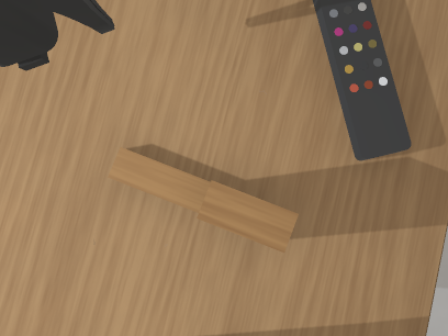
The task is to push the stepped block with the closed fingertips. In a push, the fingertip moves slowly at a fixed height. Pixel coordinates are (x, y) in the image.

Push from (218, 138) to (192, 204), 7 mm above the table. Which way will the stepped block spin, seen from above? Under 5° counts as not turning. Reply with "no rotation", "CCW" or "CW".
CCW
